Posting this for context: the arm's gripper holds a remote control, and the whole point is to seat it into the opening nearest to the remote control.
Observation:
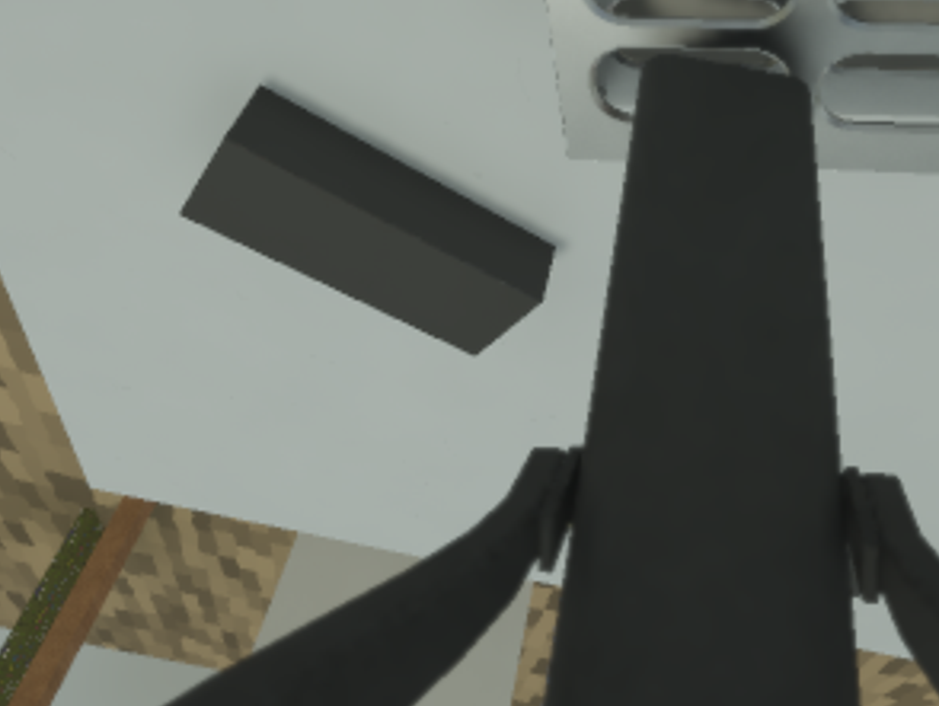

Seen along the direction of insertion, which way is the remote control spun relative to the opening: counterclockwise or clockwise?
It's spun clockwise.

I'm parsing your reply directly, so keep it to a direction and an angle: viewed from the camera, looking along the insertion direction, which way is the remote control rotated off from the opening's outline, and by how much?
clockwise 12°

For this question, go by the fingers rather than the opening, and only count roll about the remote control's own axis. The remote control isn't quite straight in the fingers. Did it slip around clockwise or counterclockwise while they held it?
It slipped around clockwise, 12 degrees.

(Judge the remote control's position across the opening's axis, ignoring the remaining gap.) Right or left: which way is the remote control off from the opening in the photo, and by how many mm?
Right, 8.4 mm

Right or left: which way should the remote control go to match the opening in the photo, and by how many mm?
Left, 8.4 mm
